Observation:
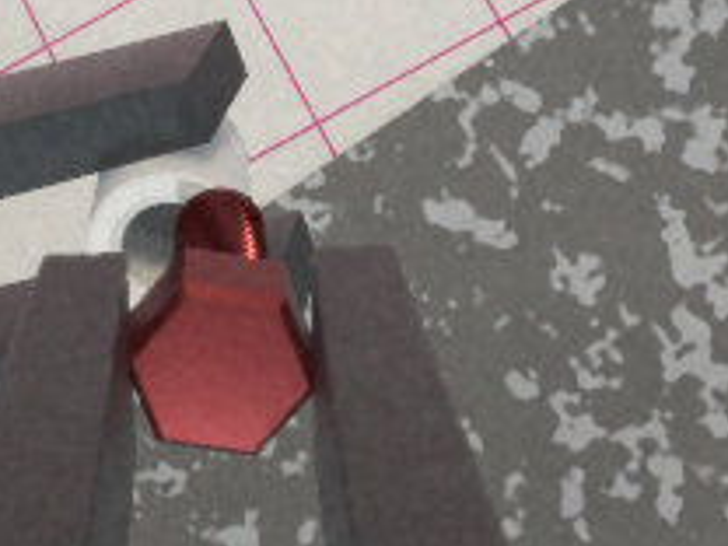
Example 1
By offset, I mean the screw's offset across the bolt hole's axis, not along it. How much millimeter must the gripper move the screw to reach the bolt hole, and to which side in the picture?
4 mm to the left
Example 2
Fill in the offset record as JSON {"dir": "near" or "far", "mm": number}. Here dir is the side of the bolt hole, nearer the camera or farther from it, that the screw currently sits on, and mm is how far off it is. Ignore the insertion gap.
{"dir": "near", "mm": 4}
